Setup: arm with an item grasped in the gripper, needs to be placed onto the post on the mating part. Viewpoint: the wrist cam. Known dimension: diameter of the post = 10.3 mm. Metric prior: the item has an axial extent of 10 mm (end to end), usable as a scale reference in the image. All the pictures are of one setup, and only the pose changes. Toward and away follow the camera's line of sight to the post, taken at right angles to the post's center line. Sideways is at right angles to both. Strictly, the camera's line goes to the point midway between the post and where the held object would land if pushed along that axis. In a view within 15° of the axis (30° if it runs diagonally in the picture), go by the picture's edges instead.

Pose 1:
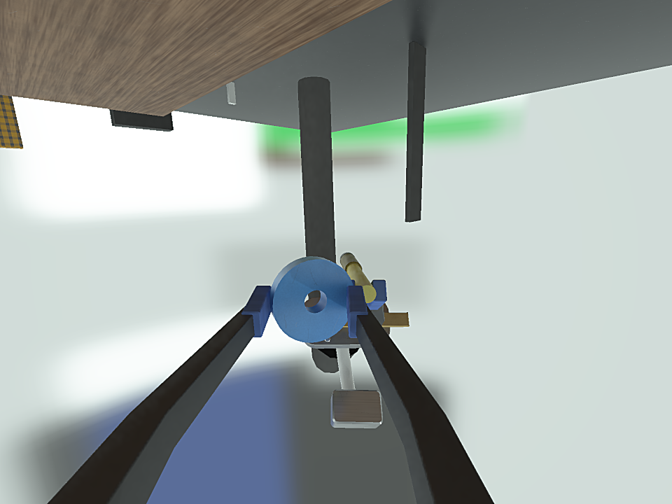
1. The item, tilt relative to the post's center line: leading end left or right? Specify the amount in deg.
left, 18°
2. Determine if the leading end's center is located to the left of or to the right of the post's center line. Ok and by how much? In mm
left, 30 mm
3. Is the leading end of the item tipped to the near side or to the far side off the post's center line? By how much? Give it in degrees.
near side, 5°
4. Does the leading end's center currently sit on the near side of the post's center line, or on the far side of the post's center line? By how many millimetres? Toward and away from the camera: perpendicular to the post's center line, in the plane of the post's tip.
near side, 9 mm
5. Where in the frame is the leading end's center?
(310, 296)
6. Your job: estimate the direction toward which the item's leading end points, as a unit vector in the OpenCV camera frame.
[-0.37, -0.15, 0.92]

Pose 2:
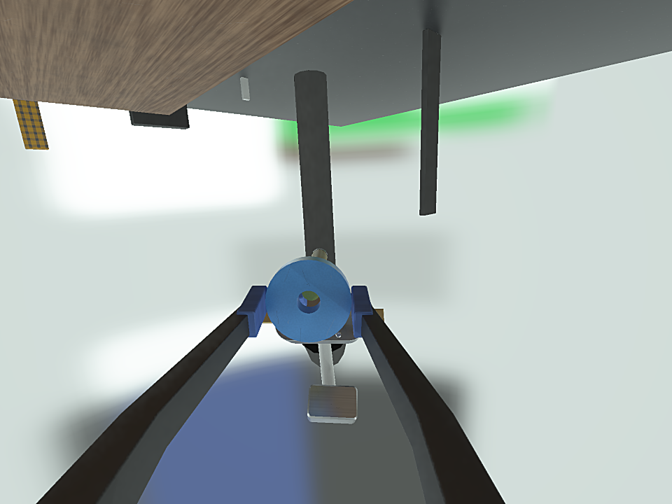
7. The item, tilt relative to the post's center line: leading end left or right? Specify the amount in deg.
0°
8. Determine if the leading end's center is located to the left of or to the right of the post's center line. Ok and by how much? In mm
0 mm
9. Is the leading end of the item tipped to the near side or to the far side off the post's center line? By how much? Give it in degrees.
0°
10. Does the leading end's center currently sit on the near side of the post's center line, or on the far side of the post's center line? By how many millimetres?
0 mm
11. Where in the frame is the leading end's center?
(310, 296)
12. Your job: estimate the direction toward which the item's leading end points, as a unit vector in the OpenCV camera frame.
[0.00, -0.18, 0.98]

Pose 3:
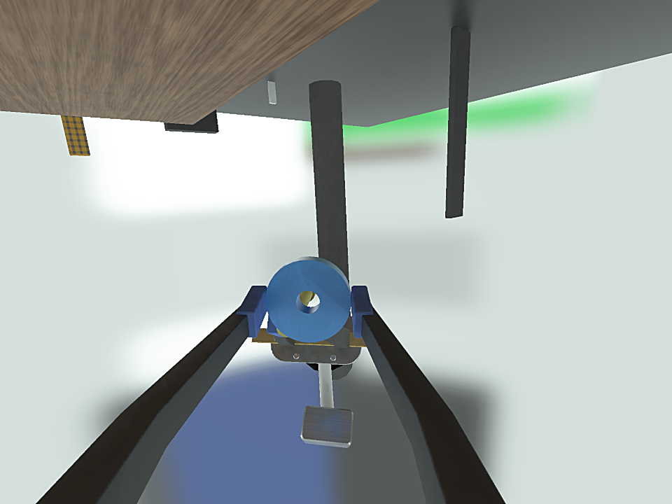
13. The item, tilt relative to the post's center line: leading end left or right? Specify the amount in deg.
left, 1°
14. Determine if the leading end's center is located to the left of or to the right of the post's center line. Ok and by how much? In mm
right, 3 mm
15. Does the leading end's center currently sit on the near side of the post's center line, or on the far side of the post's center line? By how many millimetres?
near side, 23 mm
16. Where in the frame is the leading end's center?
(310, 296)
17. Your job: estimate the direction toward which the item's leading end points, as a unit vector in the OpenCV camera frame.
[0.06, -0.18, 0.98]

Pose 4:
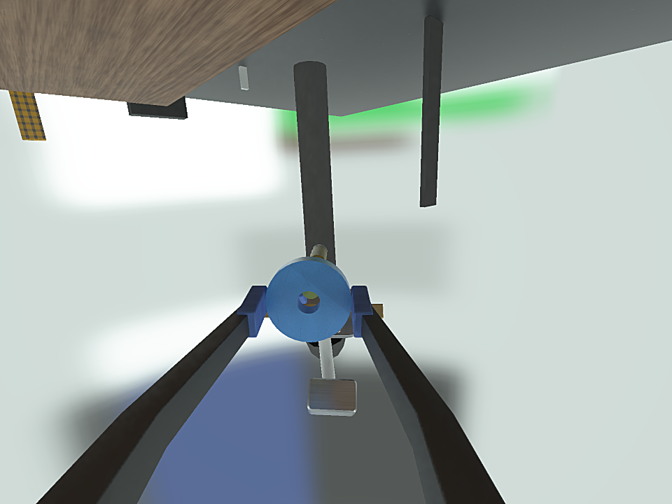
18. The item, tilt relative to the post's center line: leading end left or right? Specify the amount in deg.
0°
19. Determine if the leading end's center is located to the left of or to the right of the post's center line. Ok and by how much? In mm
0 mm
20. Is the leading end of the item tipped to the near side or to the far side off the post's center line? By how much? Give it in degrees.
0°
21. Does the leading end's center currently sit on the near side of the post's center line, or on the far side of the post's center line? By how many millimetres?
0 mm
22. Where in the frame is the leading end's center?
(310, 296)
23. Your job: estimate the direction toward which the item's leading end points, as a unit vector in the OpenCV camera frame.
[0.00, -0.20, 0.98]

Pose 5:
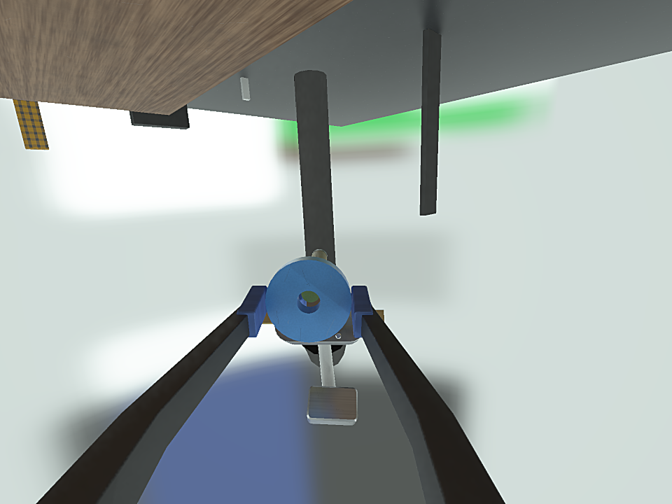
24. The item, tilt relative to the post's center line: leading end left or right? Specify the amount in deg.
0°
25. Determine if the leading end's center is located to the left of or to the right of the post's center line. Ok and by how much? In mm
0 mm
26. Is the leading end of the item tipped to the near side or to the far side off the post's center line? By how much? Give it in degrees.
0°
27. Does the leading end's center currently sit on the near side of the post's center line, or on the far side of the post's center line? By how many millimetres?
0 mm
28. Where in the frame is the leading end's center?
(310, 296)
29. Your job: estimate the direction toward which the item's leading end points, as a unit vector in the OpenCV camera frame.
[0.00, -0.18, 0.98]

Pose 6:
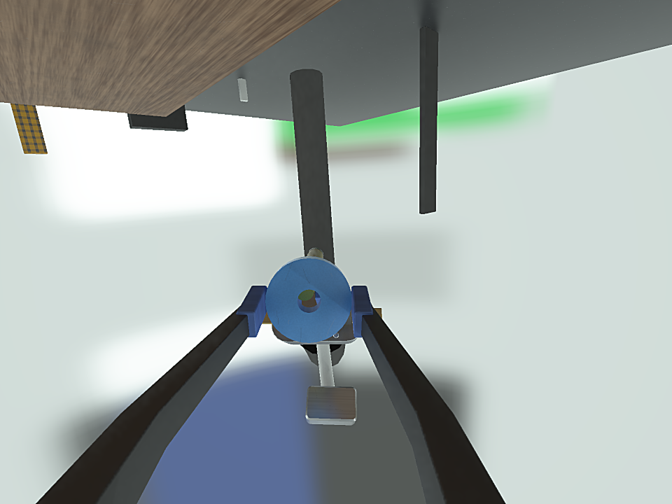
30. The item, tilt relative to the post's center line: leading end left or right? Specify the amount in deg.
left, 2°
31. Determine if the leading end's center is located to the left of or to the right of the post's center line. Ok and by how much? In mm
right, 3 mm
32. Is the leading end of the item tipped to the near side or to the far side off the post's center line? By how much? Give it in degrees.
far side, 5°
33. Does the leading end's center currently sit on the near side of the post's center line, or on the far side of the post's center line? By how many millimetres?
far side, 1 mm
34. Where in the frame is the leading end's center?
(309, 296)
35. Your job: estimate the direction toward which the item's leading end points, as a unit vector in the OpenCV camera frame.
[-0.06, -0.10, 0.99]

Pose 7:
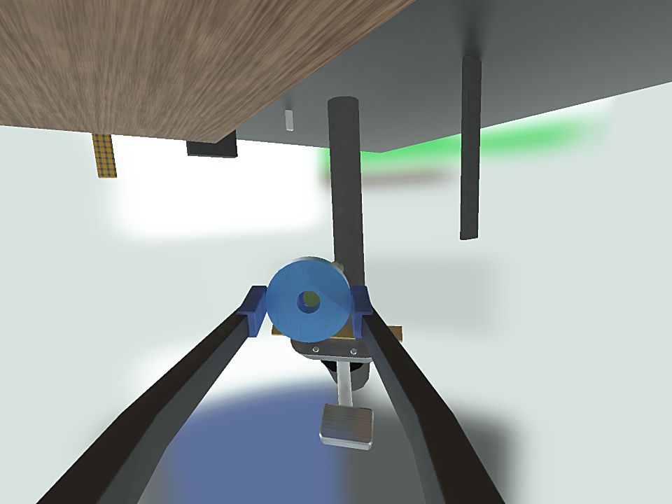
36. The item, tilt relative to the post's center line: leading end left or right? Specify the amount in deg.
left, 7°
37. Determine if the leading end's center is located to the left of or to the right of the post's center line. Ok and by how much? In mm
0 mm
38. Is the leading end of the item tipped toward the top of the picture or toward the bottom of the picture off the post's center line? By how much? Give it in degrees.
up, 5°
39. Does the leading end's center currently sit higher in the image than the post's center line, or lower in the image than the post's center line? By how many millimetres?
higher, 2 mm
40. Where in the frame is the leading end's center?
(310, 296)
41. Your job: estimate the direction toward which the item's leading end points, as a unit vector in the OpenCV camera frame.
[0.00, -0.18, 0.98]

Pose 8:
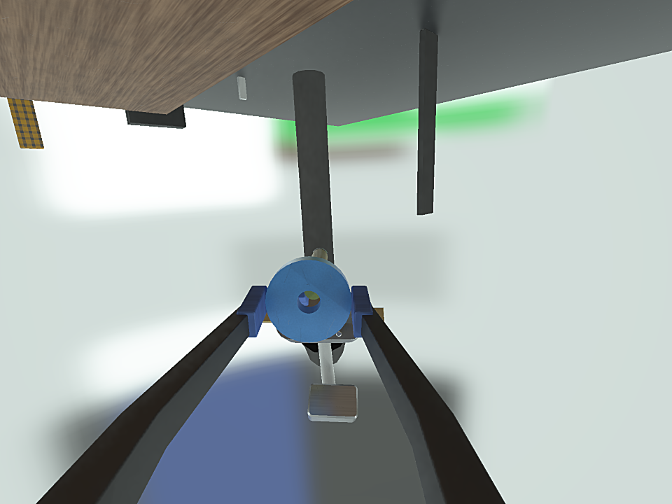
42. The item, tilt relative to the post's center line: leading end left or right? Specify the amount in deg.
left, 1°
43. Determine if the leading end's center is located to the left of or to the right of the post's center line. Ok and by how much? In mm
left, 1 mm
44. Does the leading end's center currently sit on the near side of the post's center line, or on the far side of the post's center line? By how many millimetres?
0 mm
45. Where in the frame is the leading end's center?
(309, 296)
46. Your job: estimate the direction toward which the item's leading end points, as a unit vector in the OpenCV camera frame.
[-0.03, -0.18, 0.98]
